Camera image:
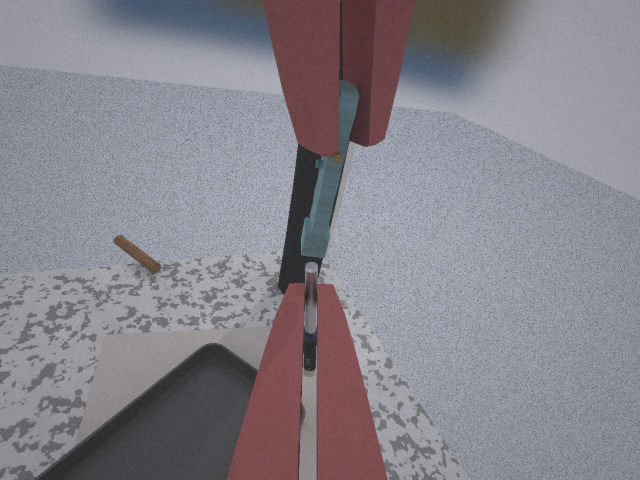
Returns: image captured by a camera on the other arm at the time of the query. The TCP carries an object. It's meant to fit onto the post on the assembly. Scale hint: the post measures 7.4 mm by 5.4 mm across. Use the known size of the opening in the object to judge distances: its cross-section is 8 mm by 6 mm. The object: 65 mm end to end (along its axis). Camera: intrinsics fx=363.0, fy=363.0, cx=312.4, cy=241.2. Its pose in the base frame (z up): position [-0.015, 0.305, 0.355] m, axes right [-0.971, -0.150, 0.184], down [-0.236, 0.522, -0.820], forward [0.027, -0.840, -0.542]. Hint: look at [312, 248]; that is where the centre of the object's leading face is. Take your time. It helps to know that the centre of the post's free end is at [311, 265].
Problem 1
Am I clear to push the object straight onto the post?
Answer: No. Tilt the object's rear end 9° left and 4° to the far side, pivoting on its leading end. Turn it 2° clockwise, as seen from its rear end. Then push it straight on.
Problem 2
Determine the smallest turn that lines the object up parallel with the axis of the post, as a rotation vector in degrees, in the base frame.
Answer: [2, 9, -1]
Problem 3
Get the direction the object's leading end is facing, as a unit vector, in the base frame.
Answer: [0.00, -0.07, -1.00]
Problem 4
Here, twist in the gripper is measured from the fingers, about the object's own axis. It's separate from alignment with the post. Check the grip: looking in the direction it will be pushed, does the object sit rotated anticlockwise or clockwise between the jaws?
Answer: It sits rotated clockwise between the jaws.
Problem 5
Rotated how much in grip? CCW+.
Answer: -30°
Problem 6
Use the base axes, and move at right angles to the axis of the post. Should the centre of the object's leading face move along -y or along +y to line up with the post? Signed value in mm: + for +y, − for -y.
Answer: 0.0
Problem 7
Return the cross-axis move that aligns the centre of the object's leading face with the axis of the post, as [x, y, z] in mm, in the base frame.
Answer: [0.3, 0.0, 0.0]
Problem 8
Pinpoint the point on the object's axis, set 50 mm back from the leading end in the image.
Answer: [337, 132]
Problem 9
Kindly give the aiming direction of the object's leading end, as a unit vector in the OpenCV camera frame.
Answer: [-0.17, 0.78, 0.60]
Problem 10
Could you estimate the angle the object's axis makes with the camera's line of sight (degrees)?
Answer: 52°
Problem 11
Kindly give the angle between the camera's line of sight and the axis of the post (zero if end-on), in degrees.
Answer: 53°
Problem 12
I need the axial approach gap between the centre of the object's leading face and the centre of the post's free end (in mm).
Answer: 9.0 mm
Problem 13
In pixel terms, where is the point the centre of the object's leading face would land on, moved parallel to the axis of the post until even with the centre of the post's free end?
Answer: [312, 265]
